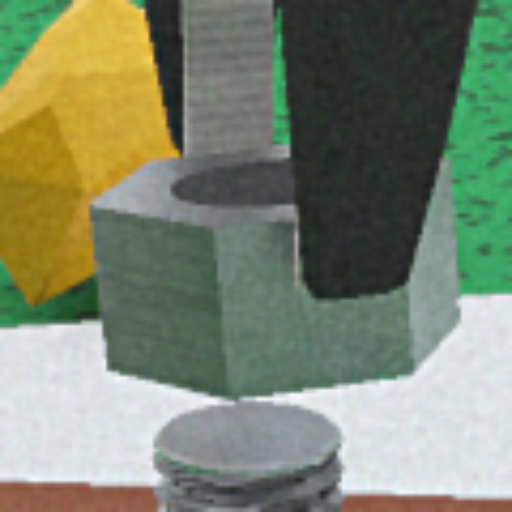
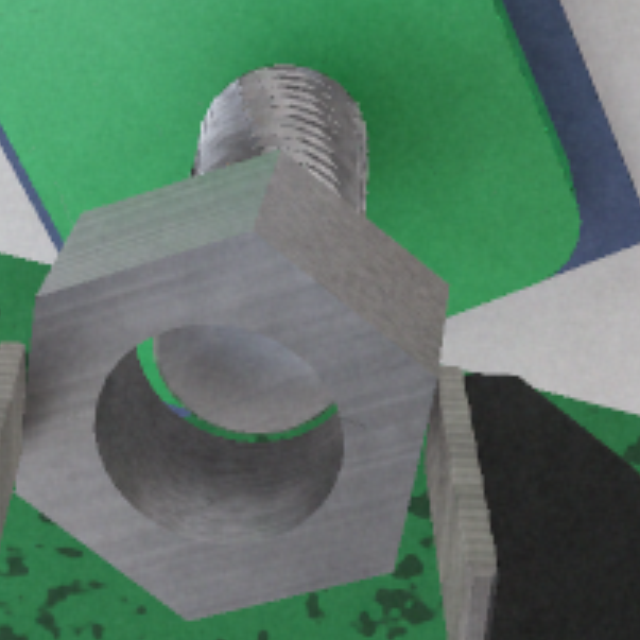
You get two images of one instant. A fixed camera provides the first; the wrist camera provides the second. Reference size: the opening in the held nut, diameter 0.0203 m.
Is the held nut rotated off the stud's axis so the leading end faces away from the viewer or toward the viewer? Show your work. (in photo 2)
Leading end at [248, 341]
10 mm back along its center line: [231, 396]
If it were straight, that would be at [240, 394]
The difference has a component of 3.4 px away from the viewer
At about 10.62 px/mm, that's 3.4 / 10.62 = 0.3 mm
Its rear end leans asin(0.3 / 10) = 2° that way, so its leading end points toward the viewer
Answer: toward
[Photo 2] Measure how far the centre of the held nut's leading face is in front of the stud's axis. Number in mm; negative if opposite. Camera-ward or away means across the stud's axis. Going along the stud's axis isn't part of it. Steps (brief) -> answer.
Photo 2: leading end at [248, 341], stud at [254, 346]
Photo 1: leading end at [286, 348], stud at [247, 432]
Let g be the gap along the axis, d the offset away from photo 2's camera, and s the offset to the right in photo 2
s ≈ -0.6 mm
In photo 2 it looks -0.4 mm out along the axis: 0.44 g + 0.9 d = -0.4
In photo 1 it looks 8.3 mm out along the axis: 0.94 g - 0.08 d - 0.34 s = 8.3
Solving: g = 8.2 mm, d = -4.5 mm
Answer: +4.5
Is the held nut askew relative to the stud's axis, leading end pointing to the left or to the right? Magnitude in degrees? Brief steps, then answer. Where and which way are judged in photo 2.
Leading end at [248, 341]
10 mm back along its center line: [231, 396]
If it were straight, that would be at [240, 394]
The difference has a component of 8.7 px to the left
At about 12.01 px/mm, that's 8.7 / 12.01 = 0.7 mm
Its rear end leans asin(0.7 / 10) = 4° that way, so its leading end points to the right
Answer: 4° right
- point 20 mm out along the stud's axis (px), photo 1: [239, 242]
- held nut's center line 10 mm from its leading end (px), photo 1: [277, 251]
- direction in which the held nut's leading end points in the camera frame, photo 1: [0.06, 0.90, 0.43]
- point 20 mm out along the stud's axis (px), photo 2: [238, 452]
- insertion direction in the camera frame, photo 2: [0.10, -0.47, 0.87]
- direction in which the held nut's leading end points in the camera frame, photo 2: [0.18, -0.49, 0.85]
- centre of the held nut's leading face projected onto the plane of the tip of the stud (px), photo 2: [254, 302]
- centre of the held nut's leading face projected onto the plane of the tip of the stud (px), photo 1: [288, 425]
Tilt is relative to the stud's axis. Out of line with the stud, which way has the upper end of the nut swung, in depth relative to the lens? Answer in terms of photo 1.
Away from the lens
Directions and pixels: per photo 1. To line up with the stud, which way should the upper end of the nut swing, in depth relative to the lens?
Toward the lens
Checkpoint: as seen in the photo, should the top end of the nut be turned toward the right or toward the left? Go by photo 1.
right
